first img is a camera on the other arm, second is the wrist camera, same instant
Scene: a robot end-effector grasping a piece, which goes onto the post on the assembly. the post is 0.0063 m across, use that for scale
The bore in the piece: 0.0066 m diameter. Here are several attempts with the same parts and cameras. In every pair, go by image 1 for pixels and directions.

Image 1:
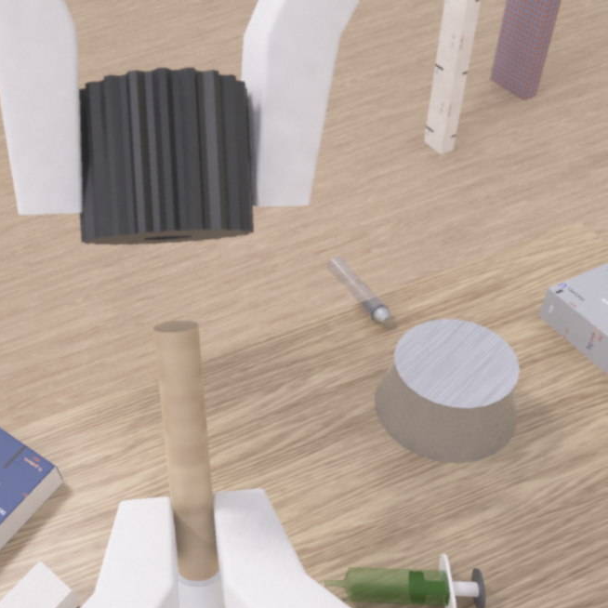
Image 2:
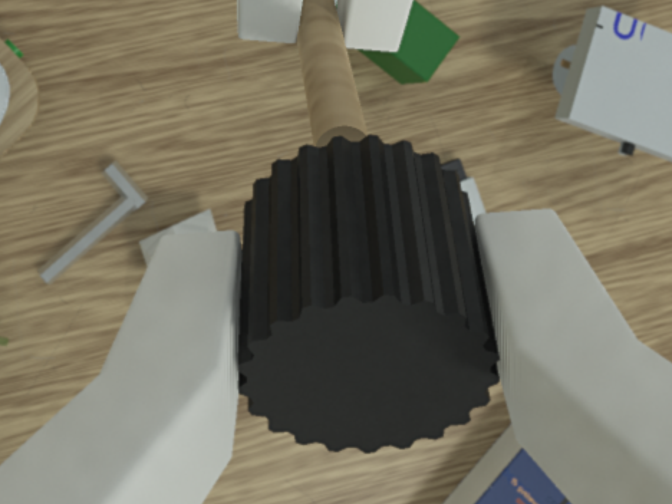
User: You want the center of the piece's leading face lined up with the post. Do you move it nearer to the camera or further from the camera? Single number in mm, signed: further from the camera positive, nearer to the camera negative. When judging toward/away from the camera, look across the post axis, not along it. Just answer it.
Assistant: 0.0
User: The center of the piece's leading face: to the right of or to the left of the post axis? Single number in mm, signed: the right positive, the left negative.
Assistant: 0.0
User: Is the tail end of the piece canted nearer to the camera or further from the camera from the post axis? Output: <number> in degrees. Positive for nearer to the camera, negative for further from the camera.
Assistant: -11

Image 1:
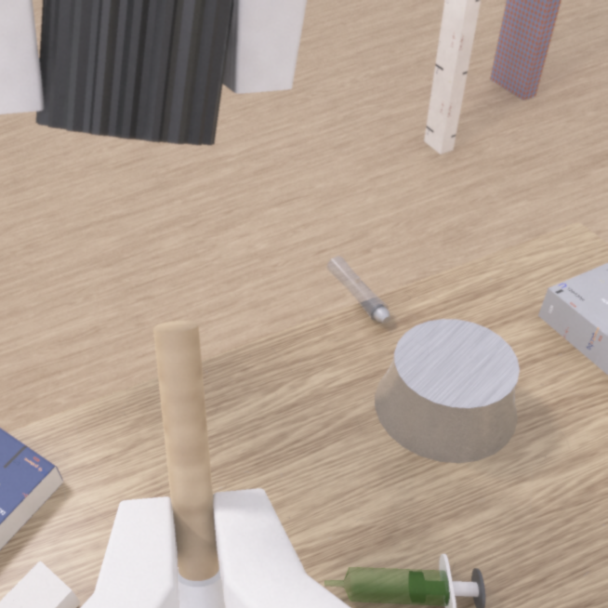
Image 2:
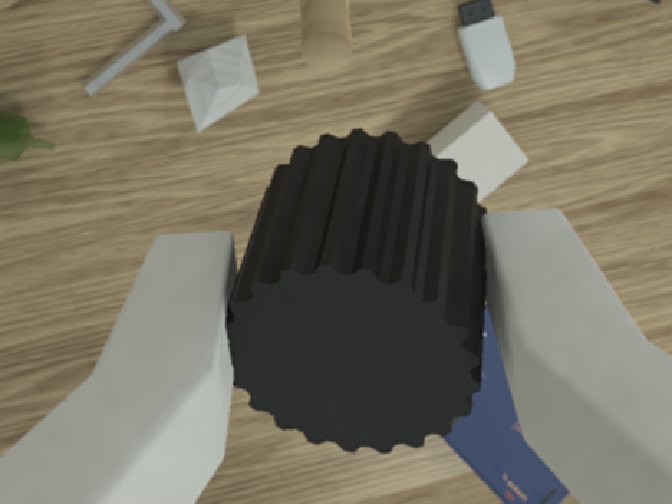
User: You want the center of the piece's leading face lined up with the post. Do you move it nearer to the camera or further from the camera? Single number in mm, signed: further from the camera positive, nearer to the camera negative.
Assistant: -0.3
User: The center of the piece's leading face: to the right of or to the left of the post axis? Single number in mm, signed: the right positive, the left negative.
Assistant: -4.0
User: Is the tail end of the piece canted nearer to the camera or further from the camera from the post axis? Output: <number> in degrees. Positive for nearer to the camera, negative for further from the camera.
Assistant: 5

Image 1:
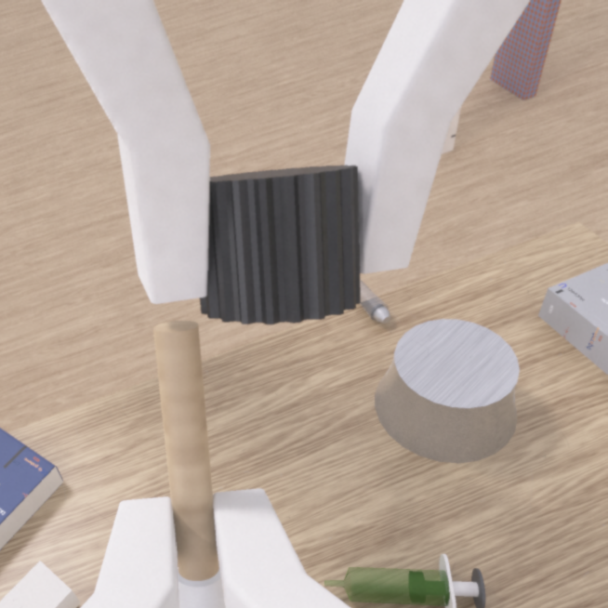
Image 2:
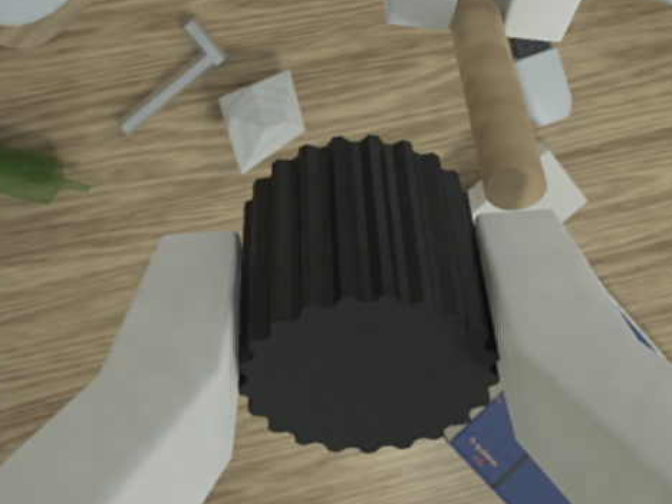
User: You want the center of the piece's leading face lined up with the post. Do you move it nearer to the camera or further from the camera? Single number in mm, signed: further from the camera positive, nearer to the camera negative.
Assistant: -6.8
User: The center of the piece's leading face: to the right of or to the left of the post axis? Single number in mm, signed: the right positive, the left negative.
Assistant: 14.7
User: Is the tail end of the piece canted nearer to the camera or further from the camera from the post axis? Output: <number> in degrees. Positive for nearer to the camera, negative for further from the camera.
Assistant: 0

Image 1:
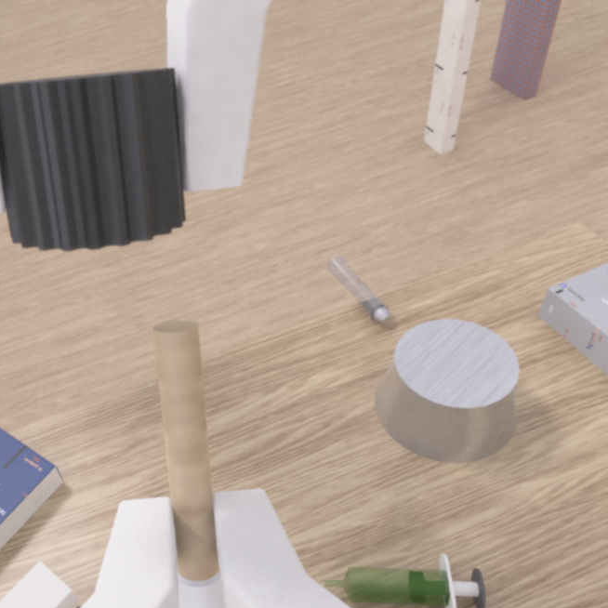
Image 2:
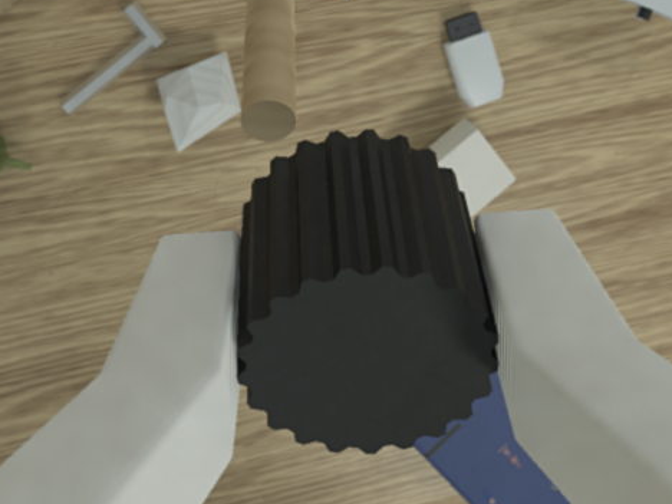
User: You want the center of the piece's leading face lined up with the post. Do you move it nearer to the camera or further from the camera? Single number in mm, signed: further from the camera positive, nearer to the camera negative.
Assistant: 0.7
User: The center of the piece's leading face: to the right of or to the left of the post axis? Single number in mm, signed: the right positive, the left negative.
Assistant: -8.9
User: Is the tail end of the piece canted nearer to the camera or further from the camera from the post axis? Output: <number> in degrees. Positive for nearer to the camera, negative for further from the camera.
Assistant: 7

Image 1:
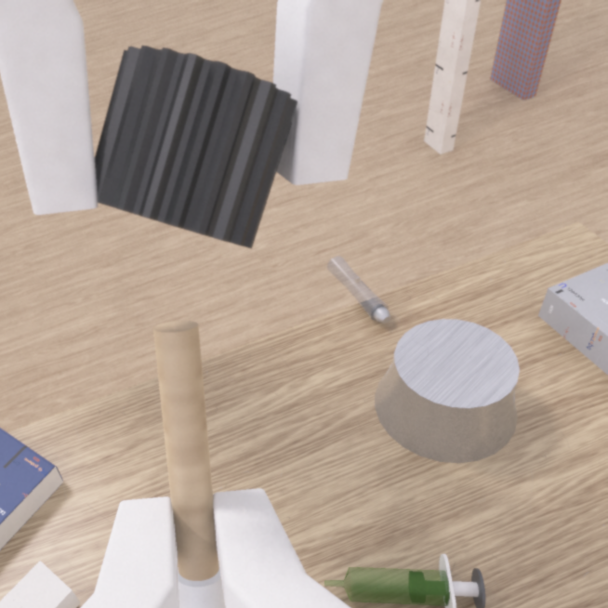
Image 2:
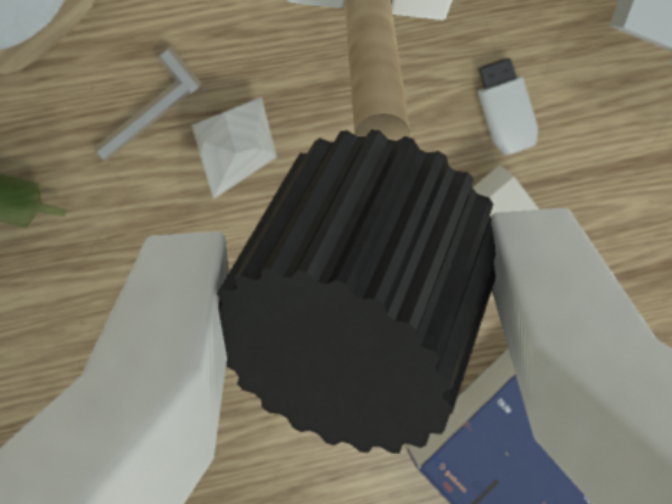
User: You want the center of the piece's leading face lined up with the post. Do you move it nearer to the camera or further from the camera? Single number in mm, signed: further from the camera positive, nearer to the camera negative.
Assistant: 1.1
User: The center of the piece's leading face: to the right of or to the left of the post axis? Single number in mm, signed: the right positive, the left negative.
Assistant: 0.3
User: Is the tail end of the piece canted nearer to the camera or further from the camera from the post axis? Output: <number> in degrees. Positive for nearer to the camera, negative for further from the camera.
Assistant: -5
